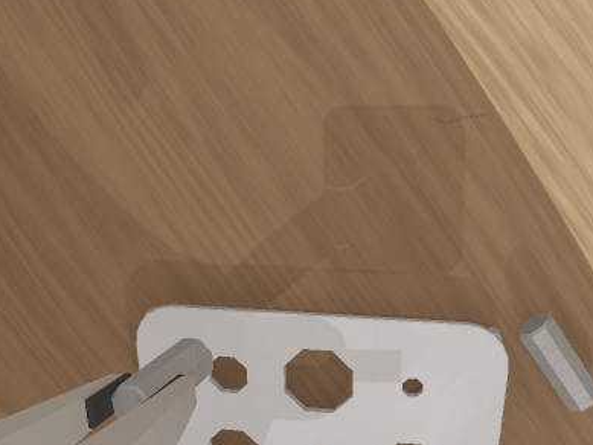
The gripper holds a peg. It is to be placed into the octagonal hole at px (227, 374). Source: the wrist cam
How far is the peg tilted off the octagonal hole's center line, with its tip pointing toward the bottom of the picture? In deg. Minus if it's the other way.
2.9
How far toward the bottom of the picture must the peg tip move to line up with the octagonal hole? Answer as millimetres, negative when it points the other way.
18.9
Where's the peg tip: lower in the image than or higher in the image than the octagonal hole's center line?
Higher
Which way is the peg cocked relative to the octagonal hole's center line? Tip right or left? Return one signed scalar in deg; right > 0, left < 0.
7.7
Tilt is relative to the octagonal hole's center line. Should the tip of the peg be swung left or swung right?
It should be swung left.
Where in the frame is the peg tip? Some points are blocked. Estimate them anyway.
[195, 357]
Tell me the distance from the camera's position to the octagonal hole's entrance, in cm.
20.8 cm
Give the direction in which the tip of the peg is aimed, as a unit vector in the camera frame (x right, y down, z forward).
[0.13, -0.31, 0.94]
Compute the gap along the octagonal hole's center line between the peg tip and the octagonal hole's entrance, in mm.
28.3 mm
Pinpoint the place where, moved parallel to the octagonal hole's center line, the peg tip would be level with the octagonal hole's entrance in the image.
[225, 319]
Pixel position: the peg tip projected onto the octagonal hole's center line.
[200, 418]
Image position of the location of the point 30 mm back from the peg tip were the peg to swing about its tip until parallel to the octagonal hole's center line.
[153, 412]
